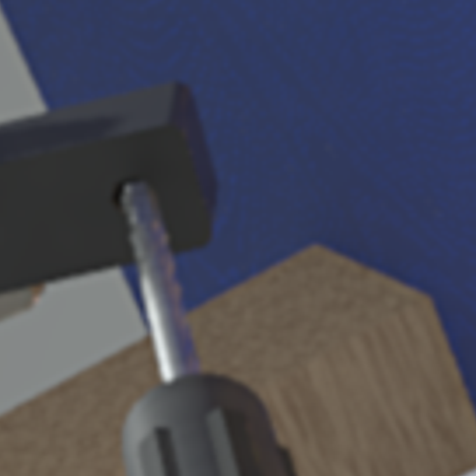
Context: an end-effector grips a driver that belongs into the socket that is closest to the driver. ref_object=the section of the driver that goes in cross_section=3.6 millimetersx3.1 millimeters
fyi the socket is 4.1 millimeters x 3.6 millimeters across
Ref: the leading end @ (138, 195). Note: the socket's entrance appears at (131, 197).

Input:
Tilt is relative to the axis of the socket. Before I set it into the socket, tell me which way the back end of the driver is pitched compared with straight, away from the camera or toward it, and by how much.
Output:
Away from the camera by 3°

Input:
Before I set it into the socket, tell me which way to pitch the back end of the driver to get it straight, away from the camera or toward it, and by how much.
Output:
Toward the camera by 3°

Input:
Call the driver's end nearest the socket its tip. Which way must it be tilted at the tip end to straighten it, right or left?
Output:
right

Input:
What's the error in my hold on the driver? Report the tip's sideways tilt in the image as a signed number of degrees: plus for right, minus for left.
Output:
-11°

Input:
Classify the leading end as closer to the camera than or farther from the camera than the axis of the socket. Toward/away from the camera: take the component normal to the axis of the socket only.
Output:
Closer

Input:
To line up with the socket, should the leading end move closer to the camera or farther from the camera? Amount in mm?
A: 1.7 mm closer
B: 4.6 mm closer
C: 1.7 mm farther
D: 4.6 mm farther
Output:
C
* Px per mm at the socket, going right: 9.1
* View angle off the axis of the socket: 21 deg
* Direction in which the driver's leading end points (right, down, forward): [-0.19, -0.54, 0.82]
